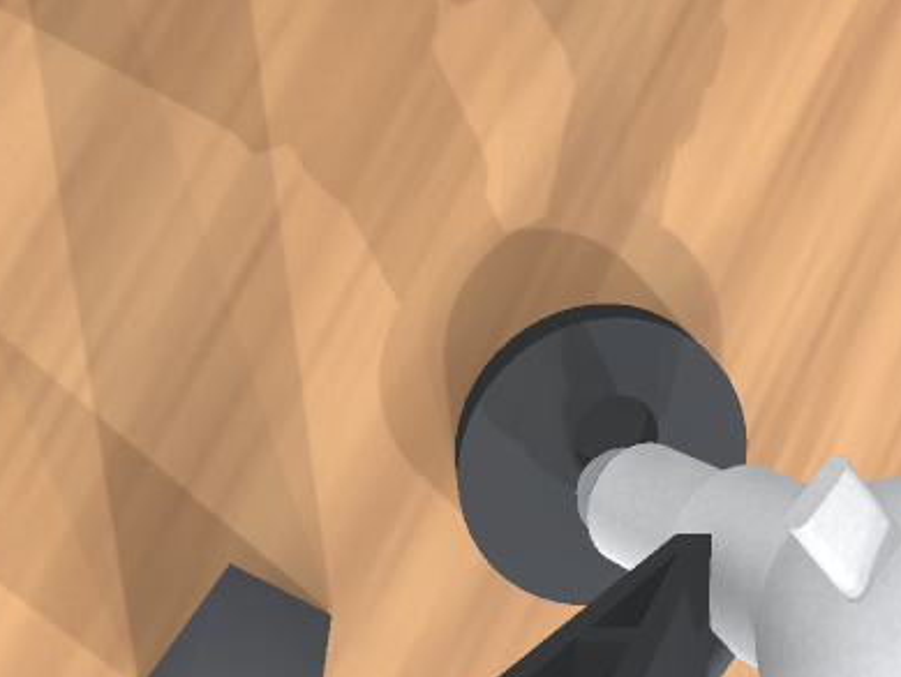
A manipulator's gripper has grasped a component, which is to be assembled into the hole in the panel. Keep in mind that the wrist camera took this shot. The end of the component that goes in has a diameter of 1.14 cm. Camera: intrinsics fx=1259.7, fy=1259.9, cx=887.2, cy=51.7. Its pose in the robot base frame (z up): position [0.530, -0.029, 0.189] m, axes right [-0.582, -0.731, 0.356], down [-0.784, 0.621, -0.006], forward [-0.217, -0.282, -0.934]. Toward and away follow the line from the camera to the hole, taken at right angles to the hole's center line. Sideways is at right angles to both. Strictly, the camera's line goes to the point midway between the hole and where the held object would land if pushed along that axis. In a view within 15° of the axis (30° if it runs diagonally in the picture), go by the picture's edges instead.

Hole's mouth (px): (616, 437)
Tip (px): (604, 485)
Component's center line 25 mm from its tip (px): (706, 535)
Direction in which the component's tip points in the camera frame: [-0.67, 0.01, 0.75]
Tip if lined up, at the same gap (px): (619, 443)
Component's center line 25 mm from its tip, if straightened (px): (635, 551)
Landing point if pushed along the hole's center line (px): (601, 478)
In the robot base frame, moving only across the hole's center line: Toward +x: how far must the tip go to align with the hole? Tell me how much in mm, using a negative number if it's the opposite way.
3.0
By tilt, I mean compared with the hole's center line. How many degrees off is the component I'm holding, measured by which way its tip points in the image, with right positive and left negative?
-19°
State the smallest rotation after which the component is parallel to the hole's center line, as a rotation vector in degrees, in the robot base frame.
[-17, 13, 0]
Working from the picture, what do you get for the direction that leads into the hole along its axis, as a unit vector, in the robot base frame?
[0.00, 0.00, -1.00]
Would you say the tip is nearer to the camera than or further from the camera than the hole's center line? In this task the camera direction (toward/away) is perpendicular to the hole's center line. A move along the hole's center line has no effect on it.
Further
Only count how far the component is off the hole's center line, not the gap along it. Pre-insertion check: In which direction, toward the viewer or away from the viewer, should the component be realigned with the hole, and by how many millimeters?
Toward the viewer, 4.1 mm
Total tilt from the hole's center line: 21 degrees
